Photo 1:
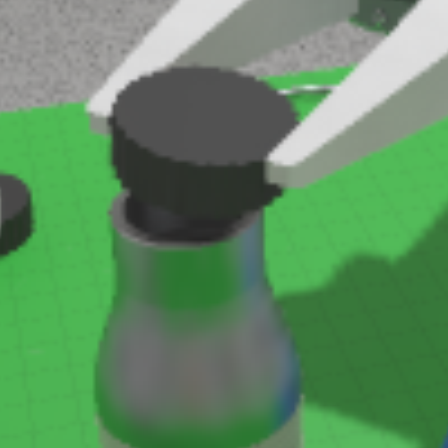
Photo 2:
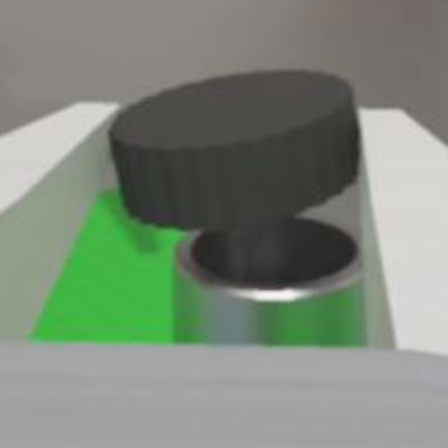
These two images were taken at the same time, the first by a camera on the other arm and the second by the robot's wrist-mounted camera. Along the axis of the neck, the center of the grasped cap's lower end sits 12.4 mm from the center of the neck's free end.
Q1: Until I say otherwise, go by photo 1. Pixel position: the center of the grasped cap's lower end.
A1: (202, 163)

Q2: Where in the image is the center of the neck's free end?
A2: (186, 204)

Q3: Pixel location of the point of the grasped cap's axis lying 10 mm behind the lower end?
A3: (206, 127)

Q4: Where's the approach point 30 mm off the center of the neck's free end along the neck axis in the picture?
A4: (177, 89)

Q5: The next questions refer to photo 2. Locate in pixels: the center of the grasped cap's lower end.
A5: (243, 180)

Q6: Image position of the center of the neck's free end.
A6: (274, 247)

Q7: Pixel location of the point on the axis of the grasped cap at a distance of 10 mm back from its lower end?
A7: (234, 125)

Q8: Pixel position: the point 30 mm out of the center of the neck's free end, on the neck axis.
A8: (275, 82)

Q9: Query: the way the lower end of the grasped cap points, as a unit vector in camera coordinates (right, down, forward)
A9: [0.13, 0.96, 0.25]

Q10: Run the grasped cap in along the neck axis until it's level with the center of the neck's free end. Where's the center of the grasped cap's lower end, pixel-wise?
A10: (243, 246)

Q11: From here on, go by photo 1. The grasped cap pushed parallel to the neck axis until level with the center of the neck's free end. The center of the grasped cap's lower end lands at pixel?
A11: (205, 210)

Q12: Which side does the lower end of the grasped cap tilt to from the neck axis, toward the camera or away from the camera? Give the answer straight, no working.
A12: away

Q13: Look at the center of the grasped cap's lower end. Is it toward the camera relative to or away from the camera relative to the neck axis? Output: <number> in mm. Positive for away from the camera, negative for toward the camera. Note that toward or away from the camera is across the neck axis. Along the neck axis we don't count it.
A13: -3.2

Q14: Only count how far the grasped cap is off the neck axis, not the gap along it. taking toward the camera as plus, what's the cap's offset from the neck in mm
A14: +3.2 mm

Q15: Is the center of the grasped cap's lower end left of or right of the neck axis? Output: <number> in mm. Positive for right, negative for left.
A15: 4.4

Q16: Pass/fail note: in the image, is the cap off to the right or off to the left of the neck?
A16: Off to the right
